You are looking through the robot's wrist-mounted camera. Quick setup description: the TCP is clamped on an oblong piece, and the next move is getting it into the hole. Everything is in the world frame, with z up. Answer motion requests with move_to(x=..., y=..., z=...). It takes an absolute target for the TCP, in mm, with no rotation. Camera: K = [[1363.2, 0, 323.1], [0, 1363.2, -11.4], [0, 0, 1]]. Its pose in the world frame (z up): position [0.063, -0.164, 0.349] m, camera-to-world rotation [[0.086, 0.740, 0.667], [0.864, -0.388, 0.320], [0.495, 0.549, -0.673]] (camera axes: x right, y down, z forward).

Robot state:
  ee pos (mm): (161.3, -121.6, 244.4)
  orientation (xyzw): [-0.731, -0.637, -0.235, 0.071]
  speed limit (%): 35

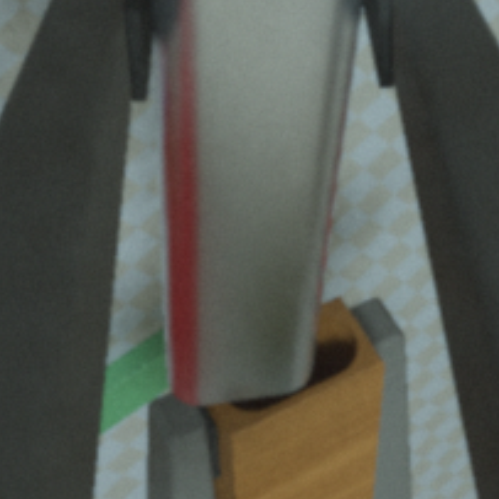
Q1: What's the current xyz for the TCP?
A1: (161.3, -121.6, 244.4)
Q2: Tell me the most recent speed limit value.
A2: 35%
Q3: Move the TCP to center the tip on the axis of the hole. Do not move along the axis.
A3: move_to(x=162.0, y=-113.0, z=244.6)
